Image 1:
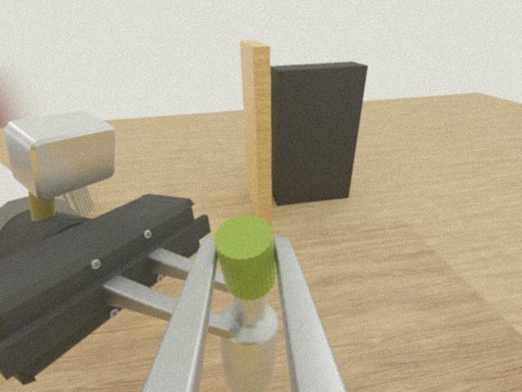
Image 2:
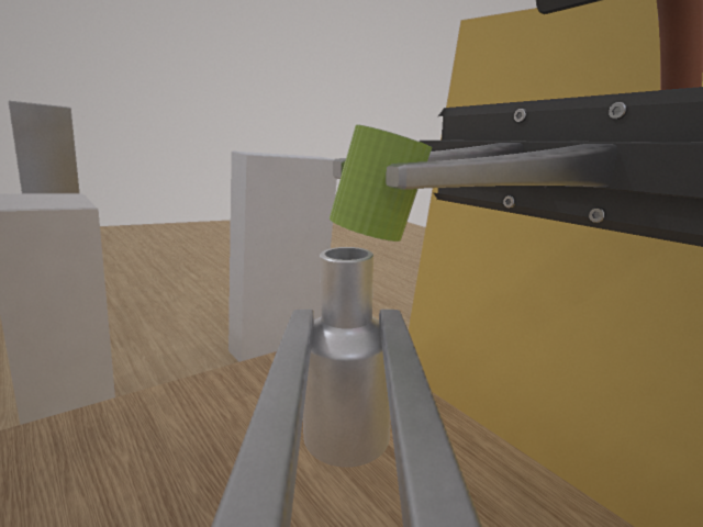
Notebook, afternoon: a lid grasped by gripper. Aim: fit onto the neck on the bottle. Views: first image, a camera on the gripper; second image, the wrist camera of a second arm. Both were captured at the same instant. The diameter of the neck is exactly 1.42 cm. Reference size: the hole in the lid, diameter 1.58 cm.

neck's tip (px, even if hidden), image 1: (249, 278)
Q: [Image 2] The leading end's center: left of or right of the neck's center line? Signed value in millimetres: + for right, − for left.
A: 4.9
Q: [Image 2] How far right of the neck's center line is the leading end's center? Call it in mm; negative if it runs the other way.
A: 4.9
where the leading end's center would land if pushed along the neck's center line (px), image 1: (250, 288)
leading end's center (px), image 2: (365, 228)
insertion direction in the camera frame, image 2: [0.00, 0.95, 0.31]
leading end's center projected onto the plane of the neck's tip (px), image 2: (364, 250)
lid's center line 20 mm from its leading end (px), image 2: (388, 154)
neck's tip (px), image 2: (346, 253)
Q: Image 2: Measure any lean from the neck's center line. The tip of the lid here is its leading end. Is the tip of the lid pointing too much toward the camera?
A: Yes
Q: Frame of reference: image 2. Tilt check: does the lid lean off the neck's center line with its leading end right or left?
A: left
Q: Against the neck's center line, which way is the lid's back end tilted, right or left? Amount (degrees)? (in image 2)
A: right, 16°
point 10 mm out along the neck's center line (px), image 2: (346, 216)
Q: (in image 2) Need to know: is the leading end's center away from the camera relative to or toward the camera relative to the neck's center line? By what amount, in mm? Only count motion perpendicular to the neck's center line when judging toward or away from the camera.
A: away, 3.3 mm
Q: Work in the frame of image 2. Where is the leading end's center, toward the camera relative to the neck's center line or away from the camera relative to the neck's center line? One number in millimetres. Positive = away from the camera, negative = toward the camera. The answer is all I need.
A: 3.3
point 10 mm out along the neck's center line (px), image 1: (250, 259)
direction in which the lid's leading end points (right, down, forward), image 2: [-0.28, 0.93, 0.26]
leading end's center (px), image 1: (250, 277)
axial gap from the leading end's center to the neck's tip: 6.0 mm
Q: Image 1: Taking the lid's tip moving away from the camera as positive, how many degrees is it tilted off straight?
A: 15°
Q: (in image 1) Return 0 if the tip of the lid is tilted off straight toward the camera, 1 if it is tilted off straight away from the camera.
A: 1
